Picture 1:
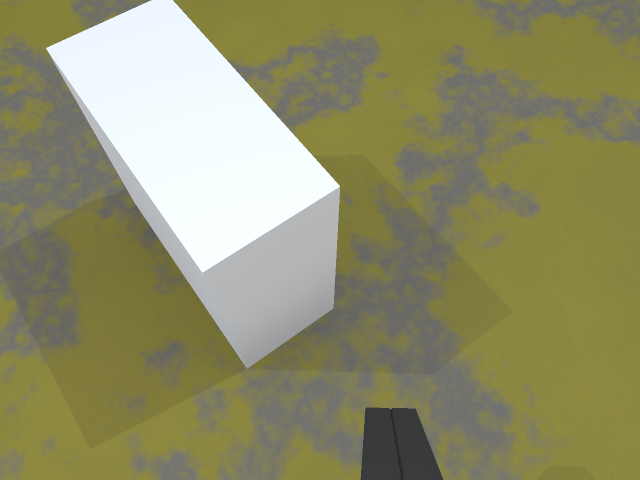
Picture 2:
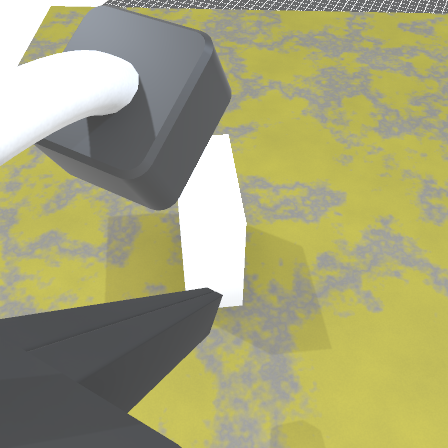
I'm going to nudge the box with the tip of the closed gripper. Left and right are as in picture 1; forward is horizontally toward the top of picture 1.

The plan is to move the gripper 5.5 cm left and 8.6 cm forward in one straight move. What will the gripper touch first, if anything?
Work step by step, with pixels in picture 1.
Path of the gripper's tip: (386, 444) to (127, 49)
Height above the table: 5.5 cm to 5.5 cm
After 3.4 cm, a finger hits the box at (254, 238).
Answer: The box

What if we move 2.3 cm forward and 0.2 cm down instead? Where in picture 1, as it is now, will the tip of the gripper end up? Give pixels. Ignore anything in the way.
(378, 308)

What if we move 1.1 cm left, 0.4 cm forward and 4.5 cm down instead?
(317, 450)
